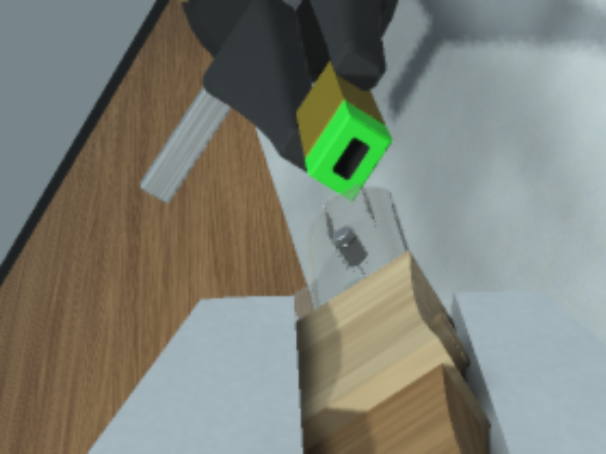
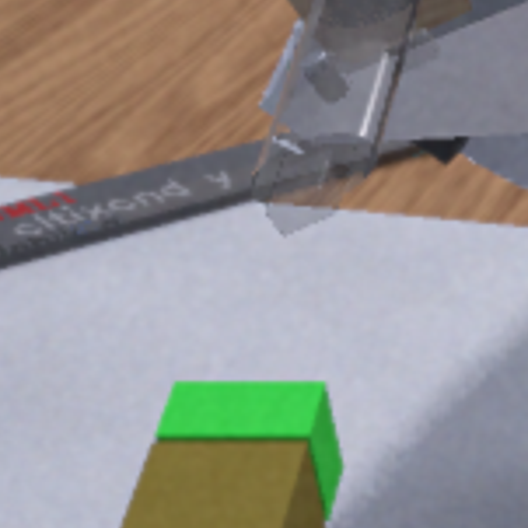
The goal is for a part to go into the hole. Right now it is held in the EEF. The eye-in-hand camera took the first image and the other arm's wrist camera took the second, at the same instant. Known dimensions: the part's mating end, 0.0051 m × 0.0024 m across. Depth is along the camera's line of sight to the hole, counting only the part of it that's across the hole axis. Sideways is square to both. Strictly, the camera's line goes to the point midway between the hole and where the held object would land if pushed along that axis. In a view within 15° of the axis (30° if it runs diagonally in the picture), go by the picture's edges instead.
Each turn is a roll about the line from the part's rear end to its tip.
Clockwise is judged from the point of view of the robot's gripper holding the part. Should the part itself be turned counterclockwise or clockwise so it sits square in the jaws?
clockwise

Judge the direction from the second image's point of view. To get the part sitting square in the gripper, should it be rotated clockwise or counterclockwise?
counterclockwise

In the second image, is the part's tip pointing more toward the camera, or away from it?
toward
